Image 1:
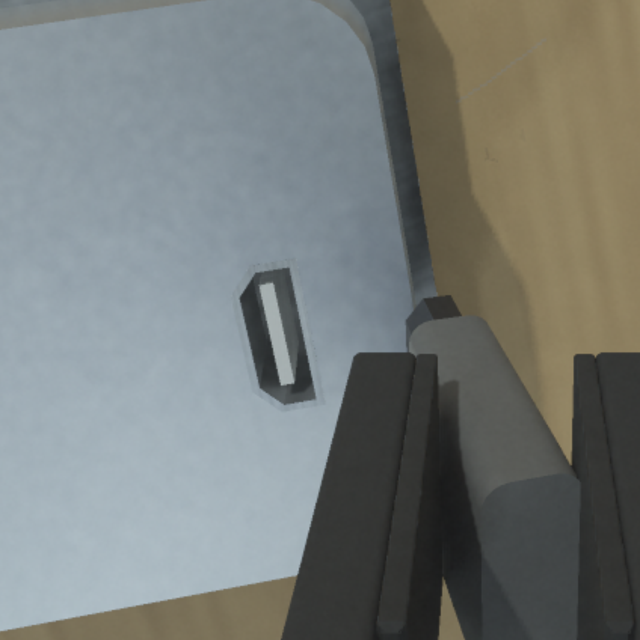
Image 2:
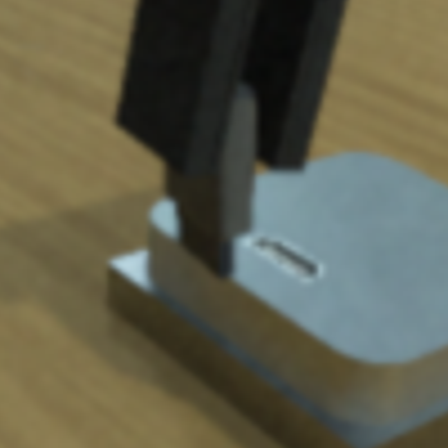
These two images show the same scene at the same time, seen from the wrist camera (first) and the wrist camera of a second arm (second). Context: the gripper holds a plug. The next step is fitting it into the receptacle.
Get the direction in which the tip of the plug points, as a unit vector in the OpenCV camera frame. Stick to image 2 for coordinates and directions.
[0.03, 0.84, 0.54]
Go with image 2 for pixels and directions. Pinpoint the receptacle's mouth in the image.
x=286, y=256
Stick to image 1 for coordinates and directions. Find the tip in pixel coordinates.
x=429, y=361
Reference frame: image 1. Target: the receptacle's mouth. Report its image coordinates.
x=276, y=339
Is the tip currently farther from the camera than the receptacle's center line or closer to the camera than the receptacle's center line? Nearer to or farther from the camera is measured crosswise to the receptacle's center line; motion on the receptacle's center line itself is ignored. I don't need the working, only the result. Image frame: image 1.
farther
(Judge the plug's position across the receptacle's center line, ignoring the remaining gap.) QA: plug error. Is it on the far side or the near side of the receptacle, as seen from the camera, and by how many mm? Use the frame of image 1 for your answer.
Far side, 2 mm
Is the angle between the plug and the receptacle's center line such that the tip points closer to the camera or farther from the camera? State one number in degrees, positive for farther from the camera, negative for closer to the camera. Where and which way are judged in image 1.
1
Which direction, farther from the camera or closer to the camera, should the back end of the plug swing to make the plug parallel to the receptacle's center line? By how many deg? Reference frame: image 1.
1° farther
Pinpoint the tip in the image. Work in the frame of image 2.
x=209, y=257
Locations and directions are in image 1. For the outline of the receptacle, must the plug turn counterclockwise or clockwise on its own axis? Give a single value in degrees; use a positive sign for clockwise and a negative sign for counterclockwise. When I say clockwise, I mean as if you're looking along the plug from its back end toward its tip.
-7
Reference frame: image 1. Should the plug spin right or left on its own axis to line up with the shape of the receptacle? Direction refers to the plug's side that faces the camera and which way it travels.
left
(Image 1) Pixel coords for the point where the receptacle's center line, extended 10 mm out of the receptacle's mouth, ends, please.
x=268, y=394
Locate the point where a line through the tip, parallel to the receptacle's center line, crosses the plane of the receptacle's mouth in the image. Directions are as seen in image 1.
x=428, y=353
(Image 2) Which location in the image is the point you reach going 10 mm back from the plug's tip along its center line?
x=208, y=207
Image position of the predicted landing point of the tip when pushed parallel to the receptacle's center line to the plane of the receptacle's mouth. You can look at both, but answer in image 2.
x=208, y=264
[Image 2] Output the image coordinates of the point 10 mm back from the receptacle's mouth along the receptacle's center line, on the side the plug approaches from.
x=294, y=205
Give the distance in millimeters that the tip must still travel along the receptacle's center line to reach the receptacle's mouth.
1 mm
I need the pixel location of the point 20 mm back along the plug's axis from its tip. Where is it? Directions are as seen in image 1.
x=481, y=479
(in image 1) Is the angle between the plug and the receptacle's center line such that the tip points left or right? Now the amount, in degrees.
9° left
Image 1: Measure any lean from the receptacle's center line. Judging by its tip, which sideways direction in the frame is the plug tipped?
Left
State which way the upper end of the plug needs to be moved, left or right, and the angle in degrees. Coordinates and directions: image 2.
Right, 7 degrees
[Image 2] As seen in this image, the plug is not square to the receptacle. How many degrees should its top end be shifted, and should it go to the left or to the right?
7 degrees, to the right
